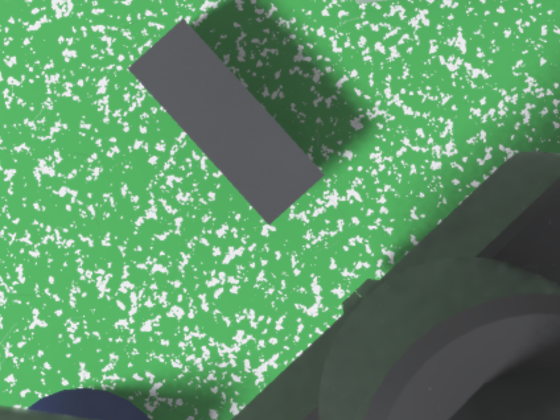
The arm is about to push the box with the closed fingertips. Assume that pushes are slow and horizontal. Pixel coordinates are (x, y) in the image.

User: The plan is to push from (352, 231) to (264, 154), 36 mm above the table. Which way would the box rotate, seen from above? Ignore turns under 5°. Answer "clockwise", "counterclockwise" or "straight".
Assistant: straight
